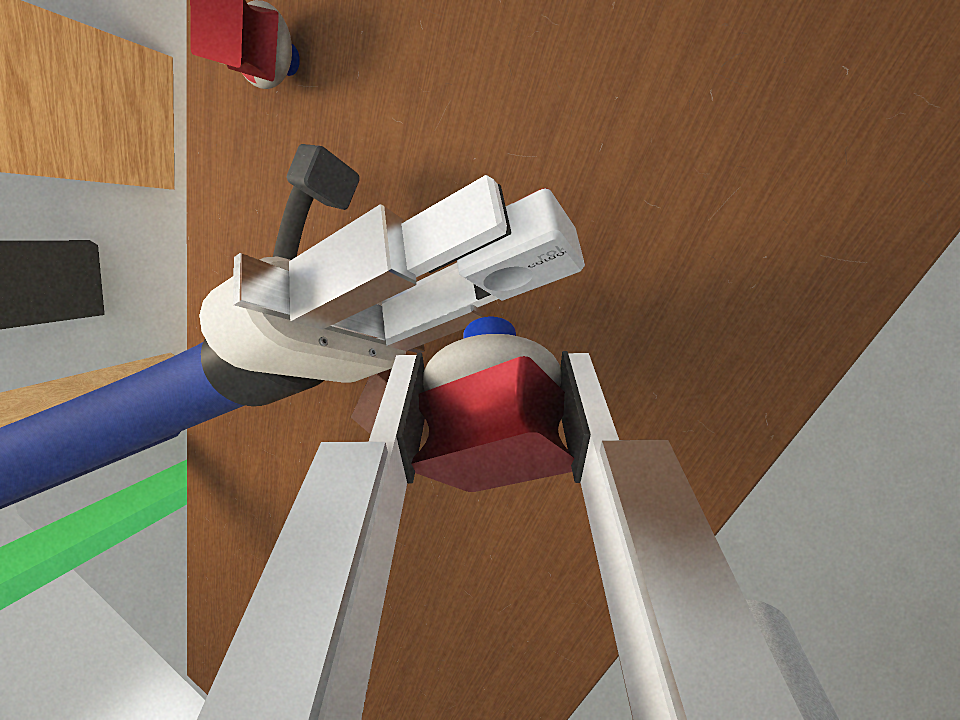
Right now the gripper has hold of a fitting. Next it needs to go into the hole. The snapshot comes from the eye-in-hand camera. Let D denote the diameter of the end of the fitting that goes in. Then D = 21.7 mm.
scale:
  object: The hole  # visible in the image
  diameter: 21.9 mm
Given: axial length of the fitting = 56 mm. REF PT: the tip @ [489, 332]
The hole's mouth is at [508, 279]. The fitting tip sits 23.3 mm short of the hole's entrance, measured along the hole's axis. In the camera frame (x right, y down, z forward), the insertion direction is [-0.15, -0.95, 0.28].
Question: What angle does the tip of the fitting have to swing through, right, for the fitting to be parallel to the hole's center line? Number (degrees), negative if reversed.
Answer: -4
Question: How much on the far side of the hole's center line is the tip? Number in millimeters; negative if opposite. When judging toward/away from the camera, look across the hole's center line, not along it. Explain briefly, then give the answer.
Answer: Tip at [489, 332], hole at [508, 279]
Gap along the axis ≈ 23.3 mm
Pushed straight in, it lands at [481, 282]
Its miss has a component of 2.4 px closer to the camera
Scale that way ≈ 1.04 px/mm
Offset = 2.4 / 1.04 = 2.3 mm
Answer: -2.3
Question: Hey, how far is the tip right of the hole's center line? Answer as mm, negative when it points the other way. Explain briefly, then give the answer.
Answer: Tip at [489, 332], hole at [508, 279]
Gap along the axis ≈ 23.3 mm
Pushed straight in, it lands at [481, 282]
Its miss has a component of 26.9 px left
Scale that way ≈ 2.31 px/mm
Offset = 26.9 / 2.31 = 11.6 mm
Answer: -11.6
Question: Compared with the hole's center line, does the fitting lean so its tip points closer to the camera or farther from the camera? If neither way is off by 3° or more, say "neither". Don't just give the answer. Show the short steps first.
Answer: If it were straight, the fitting would be seen about 71° from end-on
It's seen about 53° from end-on
Its rear end leans 71 - 53 = 18° closer to the camera, so its tip points farther from the camera
Answer: farther
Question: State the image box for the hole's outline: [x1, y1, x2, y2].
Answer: [483, 266, 532, 291]
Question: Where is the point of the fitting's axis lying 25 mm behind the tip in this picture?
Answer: [492, 385]
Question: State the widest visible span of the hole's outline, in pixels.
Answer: 50
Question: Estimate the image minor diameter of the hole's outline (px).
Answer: 22
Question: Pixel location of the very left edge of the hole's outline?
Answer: [483, 284]
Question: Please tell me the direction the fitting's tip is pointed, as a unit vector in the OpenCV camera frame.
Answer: [-0.03, -0.82, 0.57]
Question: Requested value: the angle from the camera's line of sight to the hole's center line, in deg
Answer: 64
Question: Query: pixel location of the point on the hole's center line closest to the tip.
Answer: [517, 329]
